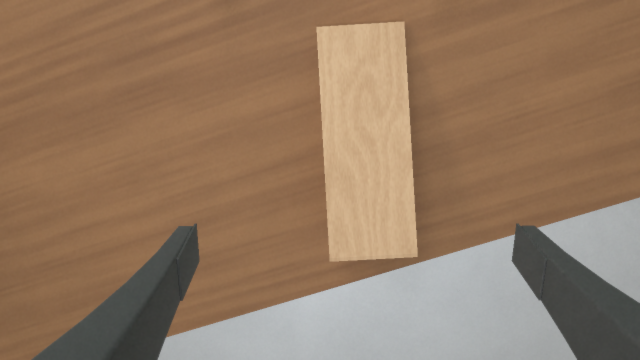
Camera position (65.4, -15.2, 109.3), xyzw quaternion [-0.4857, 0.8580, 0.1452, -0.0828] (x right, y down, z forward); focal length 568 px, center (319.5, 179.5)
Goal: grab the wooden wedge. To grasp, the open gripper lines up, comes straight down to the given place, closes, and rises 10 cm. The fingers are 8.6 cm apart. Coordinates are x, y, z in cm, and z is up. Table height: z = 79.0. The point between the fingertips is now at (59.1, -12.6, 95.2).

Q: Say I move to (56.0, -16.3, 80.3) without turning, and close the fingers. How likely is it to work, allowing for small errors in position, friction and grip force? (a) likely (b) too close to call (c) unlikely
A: c

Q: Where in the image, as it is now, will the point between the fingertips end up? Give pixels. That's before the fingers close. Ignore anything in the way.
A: (428, 133)

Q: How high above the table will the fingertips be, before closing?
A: 1.3 cm

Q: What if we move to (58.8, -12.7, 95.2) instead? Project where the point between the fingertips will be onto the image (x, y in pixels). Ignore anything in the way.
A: (364, 251)
